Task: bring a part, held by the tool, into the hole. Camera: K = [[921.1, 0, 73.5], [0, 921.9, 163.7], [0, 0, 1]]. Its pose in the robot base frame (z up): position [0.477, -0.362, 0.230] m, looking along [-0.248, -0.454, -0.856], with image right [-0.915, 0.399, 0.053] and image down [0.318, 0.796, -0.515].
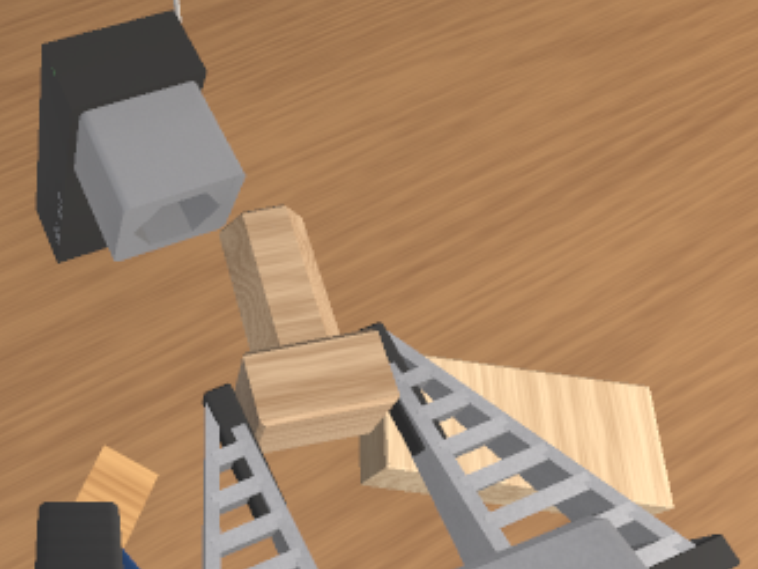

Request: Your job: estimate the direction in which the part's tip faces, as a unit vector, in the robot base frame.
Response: [-0.25, -0.97, 0.01]

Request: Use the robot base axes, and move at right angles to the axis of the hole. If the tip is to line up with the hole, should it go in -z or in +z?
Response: +z

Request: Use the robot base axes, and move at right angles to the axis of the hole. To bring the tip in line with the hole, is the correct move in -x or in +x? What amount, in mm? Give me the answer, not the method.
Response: +x, 19.7 mm

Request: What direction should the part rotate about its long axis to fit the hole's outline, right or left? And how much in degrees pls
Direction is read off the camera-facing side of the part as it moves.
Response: right, 8°

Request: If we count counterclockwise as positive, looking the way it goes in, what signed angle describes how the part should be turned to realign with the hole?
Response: -8°

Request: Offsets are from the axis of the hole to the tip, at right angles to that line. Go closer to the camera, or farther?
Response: Closer.

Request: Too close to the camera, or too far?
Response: Too far.

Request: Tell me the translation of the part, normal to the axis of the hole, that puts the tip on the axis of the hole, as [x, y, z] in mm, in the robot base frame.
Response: [19.7, -1.0, 3.5]

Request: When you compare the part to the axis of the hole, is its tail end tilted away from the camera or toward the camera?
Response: toward

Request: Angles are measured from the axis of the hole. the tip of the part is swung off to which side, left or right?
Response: right

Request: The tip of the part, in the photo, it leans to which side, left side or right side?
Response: right

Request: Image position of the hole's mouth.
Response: (177, 219)

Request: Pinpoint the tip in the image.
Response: (259, 223)

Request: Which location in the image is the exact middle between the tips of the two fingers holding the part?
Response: (291, 361)

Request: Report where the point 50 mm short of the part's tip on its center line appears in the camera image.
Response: (320, 429)

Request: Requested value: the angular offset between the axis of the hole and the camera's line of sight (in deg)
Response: 68°

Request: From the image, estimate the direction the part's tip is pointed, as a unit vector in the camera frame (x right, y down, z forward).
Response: [-0.16, -0.85, 0.50]

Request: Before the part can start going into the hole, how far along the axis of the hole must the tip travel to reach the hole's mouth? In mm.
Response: 5.9 mm

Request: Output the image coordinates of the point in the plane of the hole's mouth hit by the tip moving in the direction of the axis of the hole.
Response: (248, 202)
